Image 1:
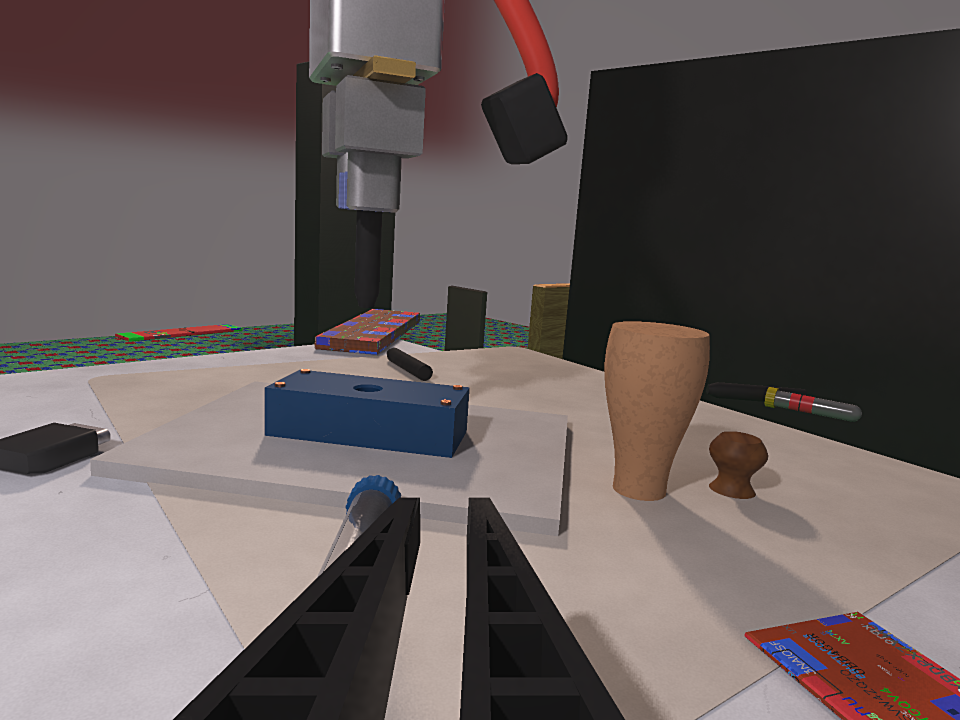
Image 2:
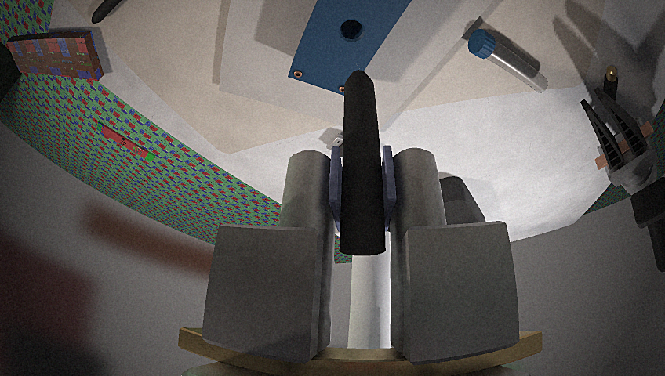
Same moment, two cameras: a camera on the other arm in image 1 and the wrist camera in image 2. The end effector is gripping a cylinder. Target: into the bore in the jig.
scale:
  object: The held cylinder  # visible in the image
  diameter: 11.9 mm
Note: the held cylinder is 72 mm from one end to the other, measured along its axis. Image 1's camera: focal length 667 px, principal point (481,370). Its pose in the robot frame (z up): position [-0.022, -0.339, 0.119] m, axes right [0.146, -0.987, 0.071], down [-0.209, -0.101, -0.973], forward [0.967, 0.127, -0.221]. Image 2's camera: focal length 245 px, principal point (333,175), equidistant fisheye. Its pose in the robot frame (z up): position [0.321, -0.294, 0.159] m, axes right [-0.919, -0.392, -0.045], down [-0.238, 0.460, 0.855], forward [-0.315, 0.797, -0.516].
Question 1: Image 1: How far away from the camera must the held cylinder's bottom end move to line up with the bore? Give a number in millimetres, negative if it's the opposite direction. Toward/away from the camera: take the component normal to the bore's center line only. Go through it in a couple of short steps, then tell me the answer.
Image 1: tip at (366,306), bore at (368,388)
Image 2: tip at (358,76), bore at (351,30)
Let g be the gap along the axis, d the offset away from image 1's camera, and s the offset to the right in image 1
s ≈ -2.1 mm
In image 1 it looks 39.4 mm out along the axis: 0.97 g + 0.26 d = 39.4
In image 2 it looks 2.6 mm across the axis (right is positive): -0.99 d + 0.16 s = 2.6
Solving: g = 41.4 mm, d = -3.0 mm
Answer: 3.0

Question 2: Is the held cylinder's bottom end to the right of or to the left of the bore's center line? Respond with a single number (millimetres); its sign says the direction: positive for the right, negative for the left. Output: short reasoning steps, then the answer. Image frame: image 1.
Tip at (366,306), bore at (368,388)
Gap along the axis ≈ 41.5 mm
Pushed straight in, it lands at (363,389)
Its miss has a component of 4.3 px to the left
Scale that way ≈ 2.02 px/mm
Offset = 4.3 / 2.02 = 2.1 mm
Answer: -2.1
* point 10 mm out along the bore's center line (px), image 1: (368,368)
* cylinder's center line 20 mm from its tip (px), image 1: (367,265)
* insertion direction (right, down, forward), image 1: [-0.07, 0.97, 0.22]
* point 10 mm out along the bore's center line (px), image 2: (351,38)
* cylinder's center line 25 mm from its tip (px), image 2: (360,117)
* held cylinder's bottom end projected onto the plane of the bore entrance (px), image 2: (356,34)
